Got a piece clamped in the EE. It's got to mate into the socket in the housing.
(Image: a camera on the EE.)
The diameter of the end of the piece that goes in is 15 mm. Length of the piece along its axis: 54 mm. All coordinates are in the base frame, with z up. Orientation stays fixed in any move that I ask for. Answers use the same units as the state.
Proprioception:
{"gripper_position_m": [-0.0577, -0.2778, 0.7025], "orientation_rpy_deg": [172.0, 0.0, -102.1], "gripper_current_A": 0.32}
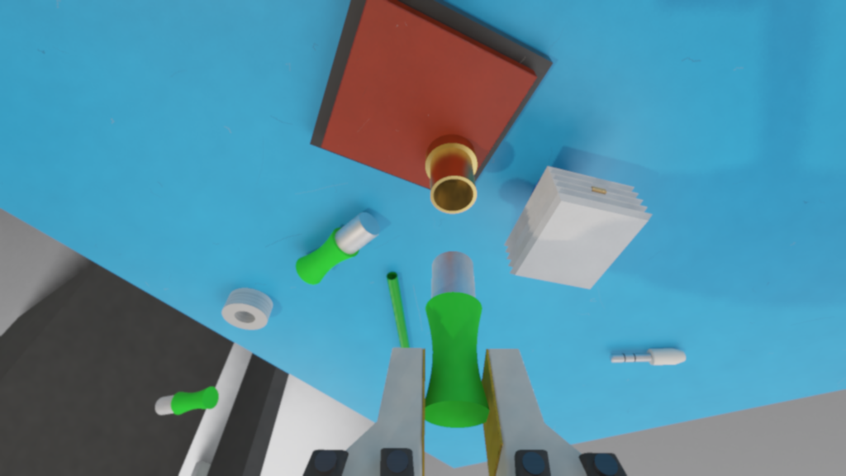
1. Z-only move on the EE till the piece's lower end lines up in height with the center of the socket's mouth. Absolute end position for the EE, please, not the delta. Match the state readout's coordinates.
[-0.0577, -0.2778, 0.6792]
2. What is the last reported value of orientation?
[172.0, 0.0, -102.1]
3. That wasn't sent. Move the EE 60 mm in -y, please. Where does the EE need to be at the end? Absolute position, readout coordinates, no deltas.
[-0.0577, -0.3378, 0.7025]
